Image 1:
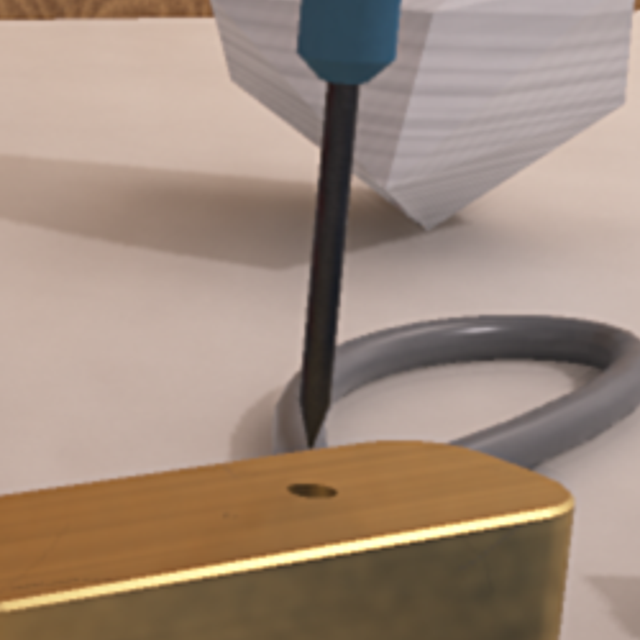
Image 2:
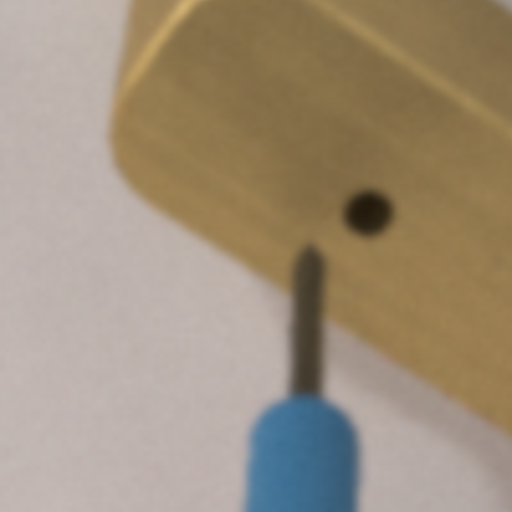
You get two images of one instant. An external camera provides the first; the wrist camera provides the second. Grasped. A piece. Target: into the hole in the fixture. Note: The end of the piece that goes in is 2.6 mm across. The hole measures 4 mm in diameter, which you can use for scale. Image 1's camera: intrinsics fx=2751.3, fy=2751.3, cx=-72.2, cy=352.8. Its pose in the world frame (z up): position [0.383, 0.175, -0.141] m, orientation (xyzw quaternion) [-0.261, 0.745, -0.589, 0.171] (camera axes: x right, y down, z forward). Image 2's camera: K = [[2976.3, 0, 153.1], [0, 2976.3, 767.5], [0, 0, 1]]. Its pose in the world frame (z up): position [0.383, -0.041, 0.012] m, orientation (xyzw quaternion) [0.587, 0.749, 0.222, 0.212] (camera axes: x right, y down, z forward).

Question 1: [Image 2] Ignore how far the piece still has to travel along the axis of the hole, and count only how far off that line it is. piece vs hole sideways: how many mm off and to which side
4.5 mm, left

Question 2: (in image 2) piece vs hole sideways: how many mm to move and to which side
4.5 mm, right

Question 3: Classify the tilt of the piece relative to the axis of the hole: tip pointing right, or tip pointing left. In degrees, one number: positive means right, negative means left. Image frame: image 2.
0

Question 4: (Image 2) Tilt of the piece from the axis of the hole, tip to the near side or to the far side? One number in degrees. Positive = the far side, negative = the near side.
0

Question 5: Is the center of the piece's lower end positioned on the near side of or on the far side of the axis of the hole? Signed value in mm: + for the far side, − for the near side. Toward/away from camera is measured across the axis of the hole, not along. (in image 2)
1.5

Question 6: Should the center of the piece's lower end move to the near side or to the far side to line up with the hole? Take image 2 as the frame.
near side

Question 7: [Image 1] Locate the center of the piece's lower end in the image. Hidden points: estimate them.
[310, 448]

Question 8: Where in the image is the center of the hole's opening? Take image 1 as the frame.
[312, 490]

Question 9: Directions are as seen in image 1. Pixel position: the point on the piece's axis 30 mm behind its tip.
[343, 81]

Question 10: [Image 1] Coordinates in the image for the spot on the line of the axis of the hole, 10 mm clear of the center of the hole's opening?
[323, 369]

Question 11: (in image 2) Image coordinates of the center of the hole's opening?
[368, 213]

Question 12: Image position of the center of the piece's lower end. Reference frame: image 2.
[310, 243]

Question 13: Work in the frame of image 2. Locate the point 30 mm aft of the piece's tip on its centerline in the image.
[304, 430]

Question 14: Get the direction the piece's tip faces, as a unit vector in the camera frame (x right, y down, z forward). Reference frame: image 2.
[0.06, -0.58, 0.81]

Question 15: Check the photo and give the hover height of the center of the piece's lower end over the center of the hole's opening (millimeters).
2.2 mm

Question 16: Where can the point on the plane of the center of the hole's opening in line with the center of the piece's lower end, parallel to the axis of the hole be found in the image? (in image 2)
[311, 231]

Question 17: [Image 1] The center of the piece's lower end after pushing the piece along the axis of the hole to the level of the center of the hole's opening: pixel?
[308, 473]

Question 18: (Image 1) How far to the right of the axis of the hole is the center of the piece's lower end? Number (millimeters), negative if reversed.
-0.5
